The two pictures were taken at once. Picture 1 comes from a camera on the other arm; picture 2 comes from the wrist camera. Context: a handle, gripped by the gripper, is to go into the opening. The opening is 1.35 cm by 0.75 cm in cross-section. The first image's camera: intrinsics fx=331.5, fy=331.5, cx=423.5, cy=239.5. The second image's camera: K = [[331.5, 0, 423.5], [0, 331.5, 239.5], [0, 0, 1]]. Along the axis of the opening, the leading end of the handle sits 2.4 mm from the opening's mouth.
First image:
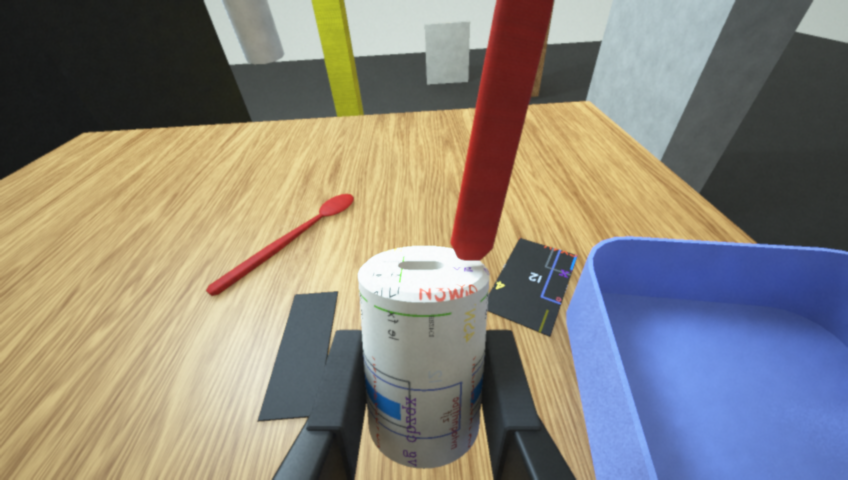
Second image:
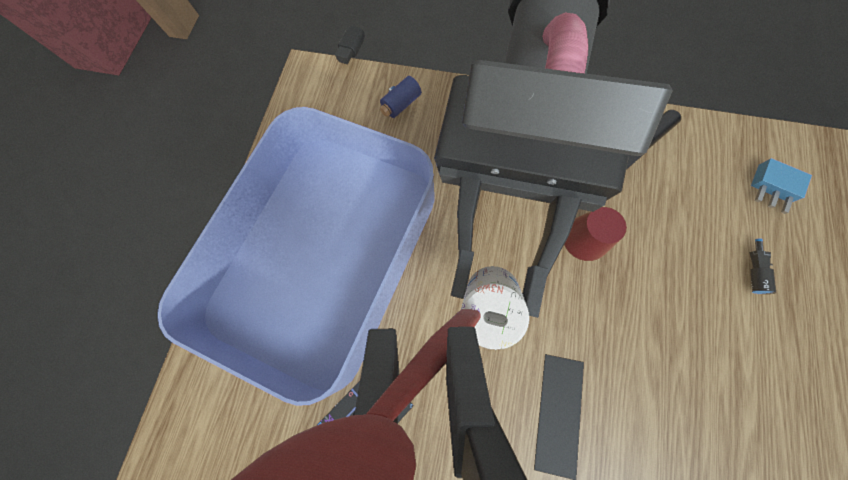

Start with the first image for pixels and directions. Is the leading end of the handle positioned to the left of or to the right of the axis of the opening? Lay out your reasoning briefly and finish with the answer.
Leading end at (469, 257), opening at (420, 265)
Gap along the axis ≈ 2.4 mm
Pushed straight in, it lands at (468, 265)
Its miss has a component of 47.8 px to the right
Scale that way ≈ 3.51 px/mm
Offset = 47.8 / 3.51 = 13.6 mm
Answer: right
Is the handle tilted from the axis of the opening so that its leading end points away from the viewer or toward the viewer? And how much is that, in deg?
away, 5°
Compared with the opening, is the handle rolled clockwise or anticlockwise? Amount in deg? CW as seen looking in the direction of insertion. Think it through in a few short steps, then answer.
Across its leading end, its midline runs from (456, 257) to (481, 257)
Matched to the opening, that would run from (456, 256) to (482, 259)
So it's rolled about 14° anticlockwise
Answer: anticlockwise, 14°
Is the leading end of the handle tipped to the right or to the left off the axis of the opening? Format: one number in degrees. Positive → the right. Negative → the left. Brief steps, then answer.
Leading end at (469, 257)
50 mm back along its center line: (512, 58)
If it were straight, that would be at (478, 59)
The difference has a component of 32.1 px to the right
At about 4.42 px/mm, that's 32.1 / 4.42 = 7.3 mm
Its back end leans asin(7.3 / 50) = 8° that way, so its leading end points to the left
Answer: -8
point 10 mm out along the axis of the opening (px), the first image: (420, 231)
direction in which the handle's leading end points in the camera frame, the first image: [-0.14, 0.90, 0.40]
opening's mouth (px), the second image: (495, 319)
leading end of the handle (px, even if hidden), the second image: (470, 313)
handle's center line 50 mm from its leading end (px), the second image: (449, 337)
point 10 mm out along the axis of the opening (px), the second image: (495, 325)
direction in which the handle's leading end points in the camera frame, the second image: [0.30, 0.02, 0.95]
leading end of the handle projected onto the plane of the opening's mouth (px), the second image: (471, 312)
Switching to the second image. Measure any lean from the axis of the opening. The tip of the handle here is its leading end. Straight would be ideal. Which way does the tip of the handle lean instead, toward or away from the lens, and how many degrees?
Away from the lens, 7°
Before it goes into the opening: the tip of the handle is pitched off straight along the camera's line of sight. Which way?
Away from the lens
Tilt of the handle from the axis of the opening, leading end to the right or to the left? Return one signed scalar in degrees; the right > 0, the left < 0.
+7
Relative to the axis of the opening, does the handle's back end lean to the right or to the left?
left
